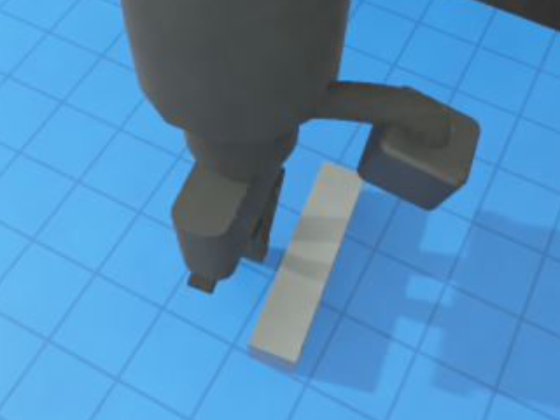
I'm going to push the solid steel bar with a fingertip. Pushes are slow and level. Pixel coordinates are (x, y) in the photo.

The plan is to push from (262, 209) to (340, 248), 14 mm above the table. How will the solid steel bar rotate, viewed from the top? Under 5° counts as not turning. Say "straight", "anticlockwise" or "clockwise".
clockwise

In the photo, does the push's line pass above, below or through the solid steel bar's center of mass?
Above it

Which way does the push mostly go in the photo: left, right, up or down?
right
